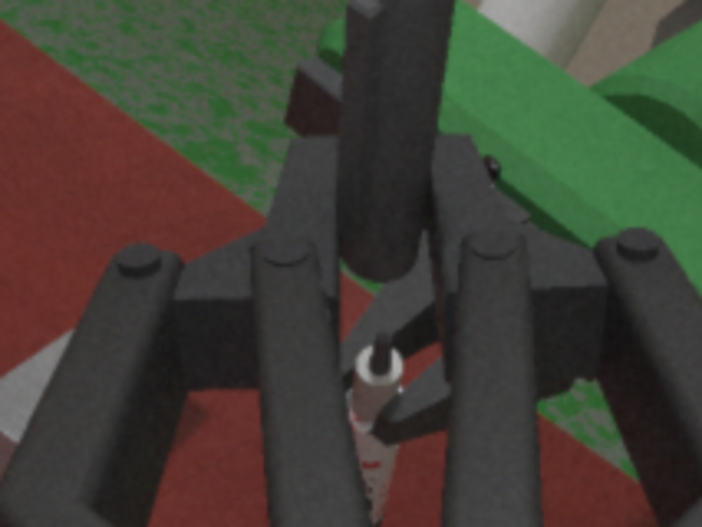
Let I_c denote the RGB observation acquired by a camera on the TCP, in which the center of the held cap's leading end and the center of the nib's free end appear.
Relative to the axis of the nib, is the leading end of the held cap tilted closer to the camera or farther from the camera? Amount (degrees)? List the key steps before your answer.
If it were straight, the held cap would be seen about 33° from end-on
It's seen about 35° from end-on
Its rear end leans 35 - 33 = 2° farther from the camera, so its leading end points closer to the camera
=> 2° closer

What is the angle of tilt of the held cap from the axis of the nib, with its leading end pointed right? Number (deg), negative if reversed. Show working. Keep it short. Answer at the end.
Leading end at (379, 251)
30 mm back along its center line: (395, 94)
If it were straight, that would be at (398, 104)
The difference has a component of 4.8 px left
At about 9.12 px/mm, that's 4.8 / 9.12 = 0.5 mm
Its rear end leans asin(0.5 / 30) = 1° that way, so its leading end points right
=> 1

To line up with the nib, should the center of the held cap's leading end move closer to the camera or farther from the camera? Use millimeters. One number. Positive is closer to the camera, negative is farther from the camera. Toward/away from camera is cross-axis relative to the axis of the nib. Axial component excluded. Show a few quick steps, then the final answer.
Leading end at (379, 251), nib at (384, 337)
Gap along the axis ≈ 15.1 mm
Pushed straight on, it lands at (371, 308)
Its miss has a component of 26.6 px farther from the camera
Scale that way ≈ 6.15 px/mm
Offset = 26.6 / 6.15 = 4.3 mm
=> 4.3

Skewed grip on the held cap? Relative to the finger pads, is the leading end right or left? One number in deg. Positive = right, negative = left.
-4
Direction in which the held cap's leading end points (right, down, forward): [-0.06, 0.63, 0.77]
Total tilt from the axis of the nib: 3°
